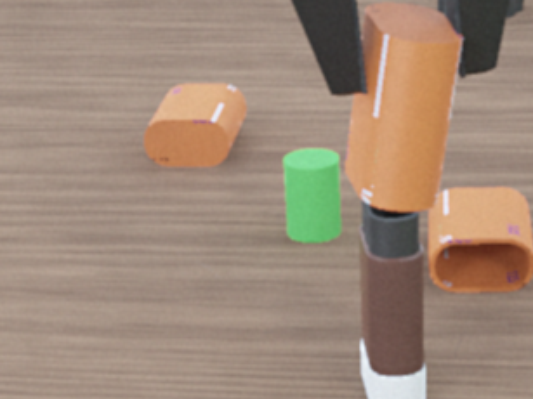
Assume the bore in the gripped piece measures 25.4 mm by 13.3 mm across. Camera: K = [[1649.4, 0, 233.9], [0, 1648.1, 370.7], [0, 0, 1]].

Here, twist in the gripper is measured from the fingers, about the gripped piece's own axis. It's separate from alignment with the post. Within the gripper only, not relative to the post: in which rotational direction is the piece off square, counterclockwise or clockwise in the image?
Counterclockwise

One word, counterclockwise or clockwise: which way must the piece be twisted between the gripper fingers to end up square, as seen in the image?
clockwise

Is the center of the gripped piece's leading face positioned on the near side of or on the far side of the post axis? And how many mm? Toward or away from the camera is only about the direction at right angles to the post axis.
near side, 35 mm

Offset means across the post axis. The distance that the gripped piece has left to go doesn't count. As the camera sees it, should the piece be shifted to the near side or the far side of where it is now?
the far side

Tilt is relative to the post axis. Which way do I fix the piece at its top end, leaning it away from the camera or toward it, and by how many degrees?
Toward the camera, 2°

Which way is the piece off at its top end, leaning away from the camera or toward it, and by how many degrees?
Away from the camera, 2°

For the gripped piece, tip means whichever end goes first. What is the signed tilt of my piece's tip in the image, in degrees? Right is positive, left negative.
-8°

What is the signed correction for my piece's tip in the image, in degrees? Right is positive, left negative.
8°

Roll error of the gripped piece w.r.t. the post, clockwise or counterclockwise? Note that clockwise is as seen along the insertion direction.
counterclockwise

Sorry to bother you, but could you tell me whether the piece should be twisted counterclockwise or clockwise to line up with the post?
Clockwise
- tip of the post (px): (389, 200)
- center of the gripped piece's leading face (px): (390, 186)
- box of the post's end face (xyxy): [361, 180, 419, 221]
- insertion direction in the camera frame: [0.06, 0.87, 0.48]
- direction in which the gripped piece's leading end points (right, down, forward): [-0.09, 0.88, 0.46]
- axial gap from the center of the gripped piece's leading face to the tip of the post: 18 mm
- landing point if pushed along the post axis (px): (391, 265)
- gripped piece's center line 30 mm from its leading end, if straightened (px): (387, 45)
